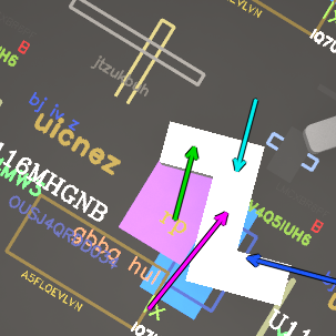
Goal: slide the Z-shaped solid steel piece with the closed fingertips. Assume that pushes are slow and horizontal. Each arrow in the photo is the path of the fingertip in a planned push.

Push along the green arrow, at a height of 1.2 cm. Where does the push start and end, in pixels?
From (175, 218) to (194, 148)

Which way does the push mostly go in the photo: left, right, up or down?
up

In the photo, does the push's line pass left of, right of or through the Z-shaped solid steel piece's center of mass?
Left of it

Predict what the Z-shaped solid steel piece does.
It slides, and turns clockwise by about 20° (seen from above).
